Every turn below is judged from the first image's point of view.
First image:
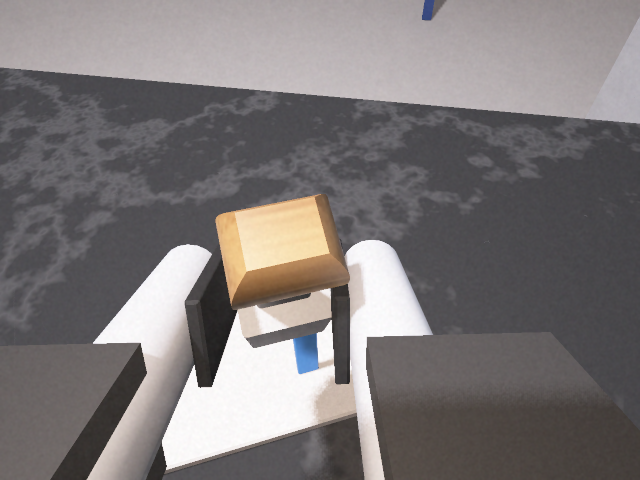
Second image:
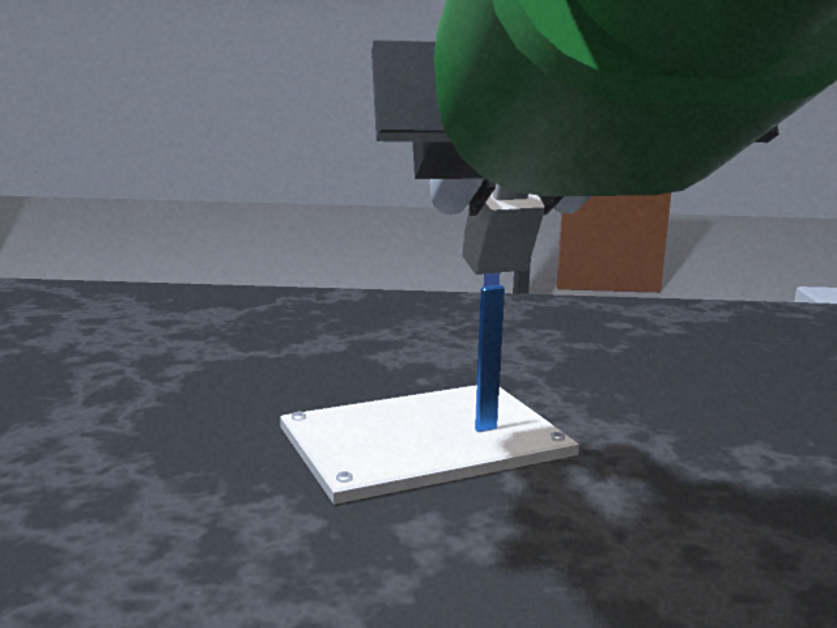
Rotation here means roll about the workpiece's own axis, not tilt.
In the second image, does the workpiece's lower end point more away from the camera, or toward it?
away
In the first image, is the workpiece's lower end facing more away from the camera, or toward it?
away
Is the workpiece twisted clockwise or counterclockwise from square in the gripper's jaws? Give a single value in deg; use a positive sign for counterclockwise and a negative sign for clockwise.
13
